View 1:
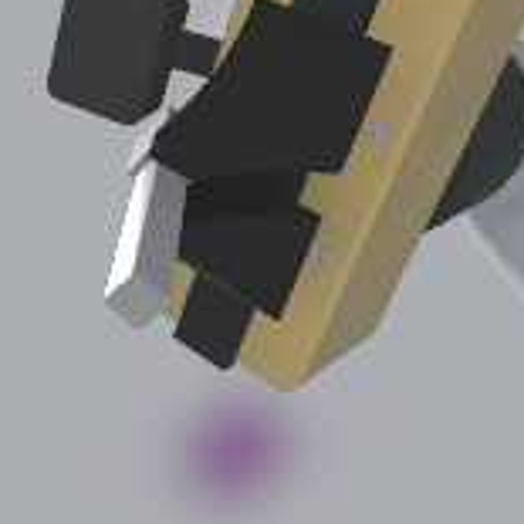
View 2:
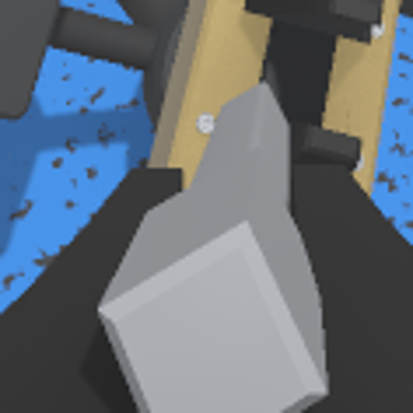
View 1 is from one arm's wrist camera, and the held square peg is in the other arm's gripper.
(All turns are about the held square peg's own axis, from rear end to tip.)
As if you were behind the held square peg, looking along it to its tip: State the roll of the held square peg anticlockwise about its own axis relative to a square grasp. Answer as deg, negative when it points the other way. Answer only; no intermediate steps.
27
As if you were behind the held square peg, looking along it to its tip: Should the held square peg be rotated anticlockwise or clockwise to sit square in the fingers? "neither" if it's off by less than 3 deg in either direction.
clockwise
